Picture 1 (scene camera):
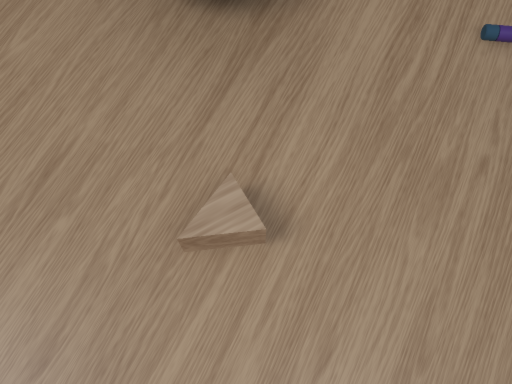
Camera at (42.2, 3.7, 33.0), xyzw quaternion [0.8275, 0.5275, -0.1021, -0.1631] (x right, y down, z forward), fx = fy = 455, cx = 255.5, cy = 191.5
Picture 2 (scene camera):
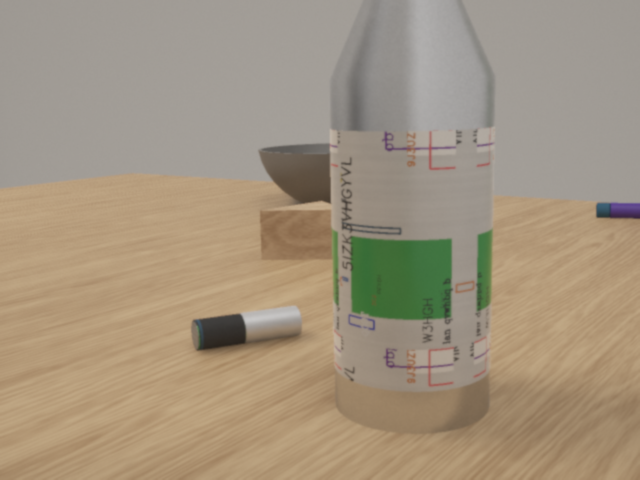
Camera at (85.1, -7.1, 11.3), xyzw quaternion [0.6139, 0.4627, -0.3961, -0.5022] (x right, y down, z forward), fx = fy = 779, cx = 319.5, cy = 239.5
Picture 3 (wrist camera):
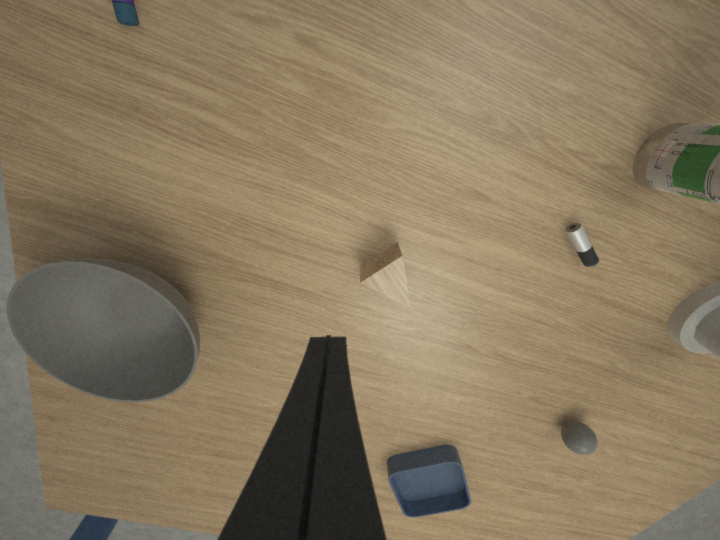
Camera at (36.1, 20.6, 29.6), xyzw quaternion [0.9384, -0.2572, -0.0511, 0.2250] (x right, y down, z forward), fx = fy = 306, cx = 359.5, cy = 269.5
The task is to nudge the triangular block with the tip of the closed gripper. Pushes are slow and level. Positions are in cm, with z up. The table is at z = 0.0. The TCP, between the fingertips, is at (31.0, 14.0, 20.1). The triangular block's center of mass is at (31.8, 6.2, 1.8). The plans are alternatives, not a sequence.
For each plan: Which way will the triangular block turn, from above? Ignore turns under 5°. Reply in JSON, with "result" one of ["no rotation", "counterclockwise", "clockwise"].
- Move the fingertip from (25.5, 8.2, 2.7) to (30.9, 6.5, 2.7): {"result": "clockwise"}
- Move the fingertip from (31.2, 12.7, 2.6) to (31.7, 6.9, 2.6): {"result": "no rotation"}
